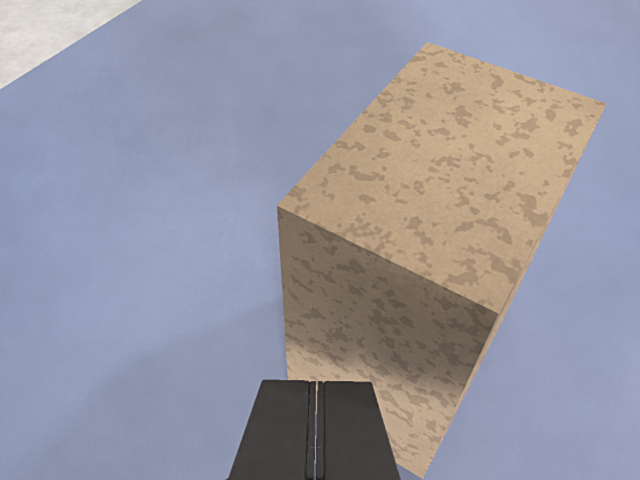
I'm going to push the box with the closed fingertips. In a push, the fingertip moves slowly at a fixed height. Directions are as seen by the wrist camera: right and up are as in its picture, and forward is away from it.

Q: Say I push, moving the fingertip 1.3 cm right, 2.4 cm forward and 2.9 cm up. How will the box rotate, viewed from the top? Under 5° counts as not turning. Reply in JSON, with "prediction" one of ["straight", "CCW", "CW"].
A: {"prediction": "CW"}
